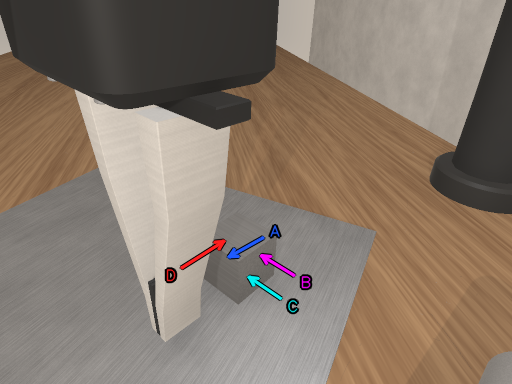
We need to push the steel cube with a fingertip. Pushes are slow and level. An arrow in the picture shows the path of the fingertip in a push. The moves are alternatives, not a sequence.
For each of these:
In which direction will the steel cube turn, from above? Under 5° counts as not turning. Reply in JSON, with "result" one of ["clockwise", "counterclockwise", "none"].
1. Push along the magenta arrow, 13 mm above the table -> {"result": "counterclockwise"}
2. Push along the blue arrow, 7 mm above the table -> {"result": "counterclockwise"}
